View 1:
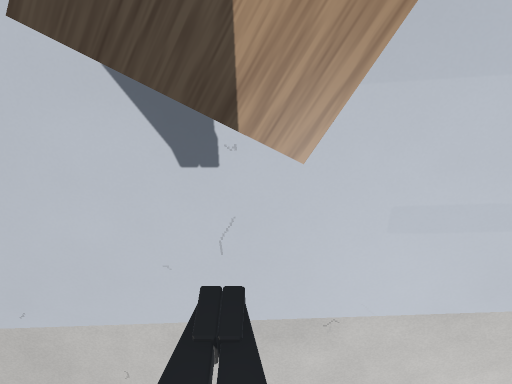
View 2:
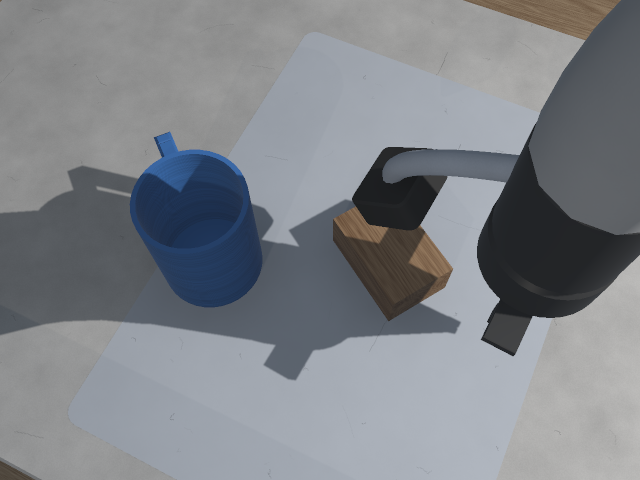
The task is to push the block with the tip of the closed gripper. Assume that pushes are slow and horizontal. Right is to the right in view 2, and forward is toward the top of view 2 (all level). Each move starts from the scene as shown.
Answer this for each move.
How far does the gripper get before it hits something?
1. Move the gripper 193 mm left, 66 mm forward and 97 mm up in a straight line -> All the way
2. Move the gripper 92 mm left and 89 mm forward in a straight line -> About 40 mm
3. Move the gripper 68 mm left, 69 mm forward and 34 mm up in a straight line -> All the way
